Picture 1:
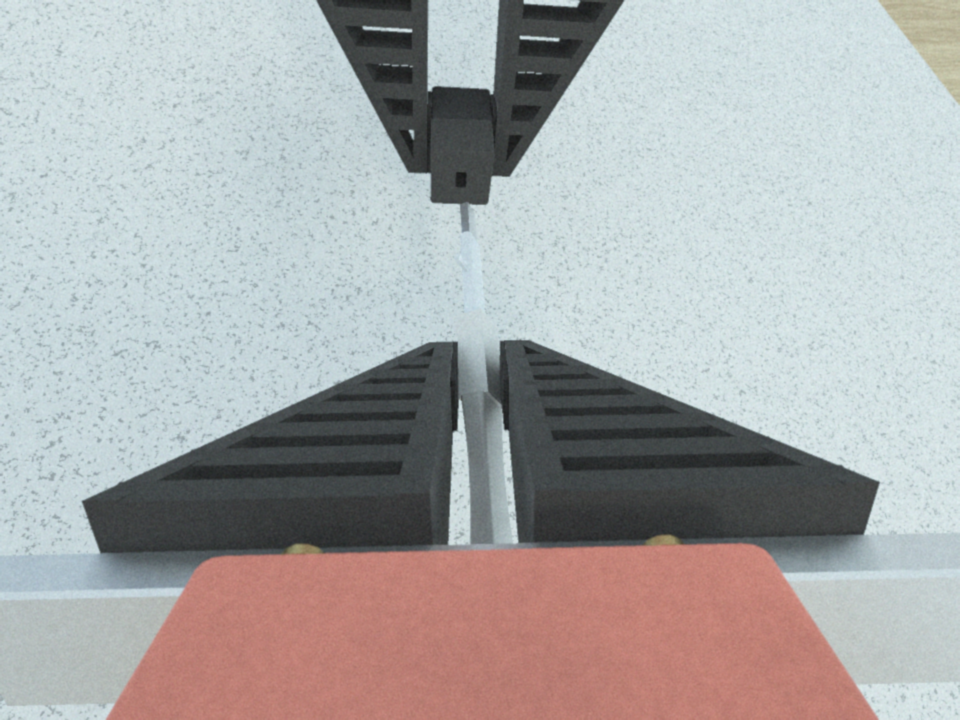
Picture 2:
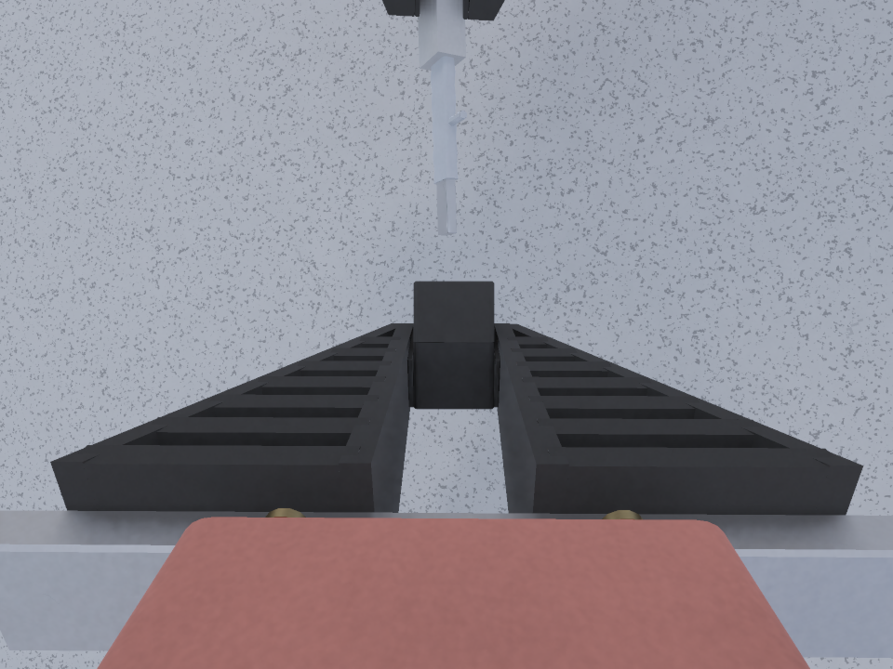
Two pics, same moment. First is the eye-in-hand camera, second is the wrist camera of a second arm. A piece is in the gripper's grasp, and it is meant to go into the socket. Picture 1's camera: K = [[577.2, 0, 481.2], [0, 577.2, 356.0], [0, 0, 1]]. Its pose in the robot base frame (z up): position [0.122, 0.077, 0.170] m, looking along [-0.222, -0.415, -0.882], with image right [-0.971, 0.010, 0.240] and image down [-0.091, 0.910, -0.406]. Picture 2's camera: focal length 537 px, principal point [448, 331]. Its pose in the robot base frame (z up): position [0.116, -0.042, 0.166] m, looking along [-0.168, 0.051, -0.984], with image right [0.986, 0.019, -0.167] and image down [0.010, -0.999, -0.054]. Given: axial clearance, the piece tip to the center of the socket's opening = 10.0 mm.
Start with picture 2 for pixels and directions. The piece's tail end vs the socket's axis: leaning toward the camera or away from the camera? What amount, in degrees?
2° toward

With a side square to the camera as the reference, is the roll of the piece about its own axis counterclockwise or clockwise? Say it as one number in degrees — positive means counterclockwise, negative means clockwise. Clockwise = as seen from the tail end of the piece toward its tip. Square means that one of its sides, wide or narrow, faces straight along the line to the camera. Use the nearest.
28

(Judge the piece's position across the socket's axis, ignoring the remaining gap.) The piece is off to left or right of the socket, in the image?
Left

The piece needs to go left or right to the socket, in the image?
Right

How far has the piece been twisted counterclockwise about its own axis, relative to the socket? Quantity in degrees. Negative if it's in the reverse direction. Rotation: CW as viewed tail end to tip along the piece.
28

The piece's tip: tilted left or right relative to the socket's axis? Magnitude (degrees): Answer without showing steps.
2° right

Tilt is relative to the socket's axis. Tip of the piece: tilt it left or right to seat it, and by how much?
Left by 2°

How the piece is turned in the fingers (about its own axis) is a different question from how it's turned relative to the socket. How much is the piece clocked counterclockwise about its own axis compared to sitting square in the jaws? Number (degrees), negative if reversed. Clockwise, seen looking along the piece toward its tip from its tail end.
23
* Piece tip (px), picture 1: [467, 208]
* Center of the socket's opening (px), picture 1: [461, 179]
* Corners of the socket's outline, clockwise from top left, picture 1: [456, 171], [467, 172], [466, 187], [455, 187]
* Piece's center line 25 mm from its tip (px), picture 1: [473, 288]
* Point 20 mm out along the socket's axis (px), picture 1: [462, 239]
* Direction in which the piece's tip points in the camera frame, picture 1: [-0.07, -0.85, 0.52]
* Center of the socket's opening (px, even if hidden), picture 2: [453, 282]
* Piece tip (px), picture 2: [447, 234]
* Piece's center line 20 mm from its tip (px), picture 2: [444, 135]
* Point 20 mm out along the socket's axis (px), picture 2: [454, 185]
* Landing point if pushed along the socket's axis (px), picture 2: [447, 282]
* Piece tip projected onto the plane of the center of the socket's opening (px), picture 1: [466, 179]

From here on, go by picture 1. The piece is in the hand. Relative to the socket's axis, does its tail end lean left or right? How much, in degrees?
2° right
